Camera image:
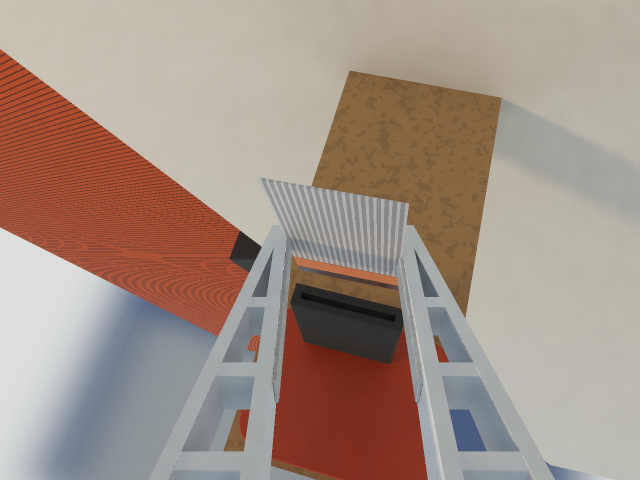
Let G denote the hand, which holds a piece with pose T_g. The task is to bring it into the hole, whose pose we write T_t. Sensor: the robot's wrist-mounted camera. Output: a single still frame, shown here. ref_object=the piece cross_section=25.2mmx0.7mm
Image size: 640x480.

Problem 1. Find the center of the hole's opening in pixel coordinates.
(347, 306)

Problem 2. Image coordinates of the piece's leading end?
(348, 279)

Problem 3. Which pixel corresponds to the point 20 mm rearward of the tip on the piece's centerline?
(343, 250)

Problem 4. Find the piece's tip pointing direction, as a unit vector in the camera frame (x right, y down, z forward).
[0.09, 0.38, 0.92]

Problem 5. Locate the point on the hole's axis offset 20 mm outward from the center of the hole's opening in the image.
(346, 280)

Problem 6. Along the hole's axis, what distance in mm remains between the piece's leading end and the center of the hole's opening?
12 mm

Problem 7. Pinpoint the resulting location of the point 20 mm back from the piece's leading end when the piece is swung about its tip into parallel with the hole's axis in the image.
(348, 246)

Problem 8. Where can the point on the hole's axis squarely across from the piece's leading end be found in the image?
(347, 291)

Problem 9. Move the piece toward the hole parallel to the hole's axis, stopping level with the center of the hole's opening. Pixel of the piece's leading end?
(349, 294)

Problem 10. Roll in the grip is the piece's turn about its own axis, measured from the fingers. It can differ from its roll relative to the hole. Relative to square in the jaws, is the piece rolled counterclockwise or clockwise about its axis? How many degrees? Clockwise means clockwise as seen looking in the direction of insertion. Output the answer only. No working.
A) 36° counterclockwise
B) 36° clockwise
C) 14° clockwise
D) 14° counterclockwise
C

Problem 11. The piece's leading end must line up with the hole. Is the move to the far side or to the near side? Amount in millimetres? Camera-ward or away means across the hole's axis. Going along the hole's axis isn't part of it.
3 mm to the near side

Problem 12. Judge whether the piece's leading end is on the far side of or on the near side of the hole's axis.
far side

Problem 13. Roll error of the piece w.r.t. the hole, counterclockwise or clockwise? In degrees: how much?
1° counterclockwise

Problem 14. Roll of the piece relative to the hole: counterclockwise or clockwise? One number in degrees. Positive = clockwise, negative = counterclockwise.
-1

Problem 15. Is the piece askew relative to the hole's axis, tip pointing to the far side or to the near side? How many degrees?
3° to the far side

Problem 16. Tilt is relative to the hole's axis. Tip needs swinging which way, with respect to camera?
Toward the camera.

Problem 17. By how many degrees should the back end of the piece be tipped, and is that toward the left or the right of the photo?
3°, toward the right.

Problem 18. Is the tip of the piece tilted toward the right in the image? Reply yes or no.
yes
